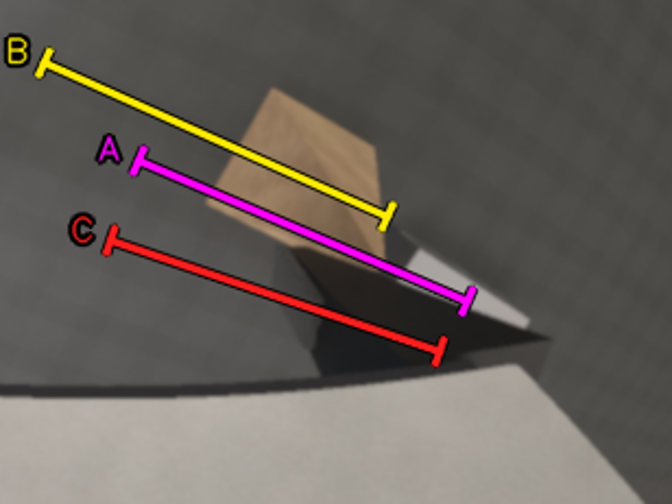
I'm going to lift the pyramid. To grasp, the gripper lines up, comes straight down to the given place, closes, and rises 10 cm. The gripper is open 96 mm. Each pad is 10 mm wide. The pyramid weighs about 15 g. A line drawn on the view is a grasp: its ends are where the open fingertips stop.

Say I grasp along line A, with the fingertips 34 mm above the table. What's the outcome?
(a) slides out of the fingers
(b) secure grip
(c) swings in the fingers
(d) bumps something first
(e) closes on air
b
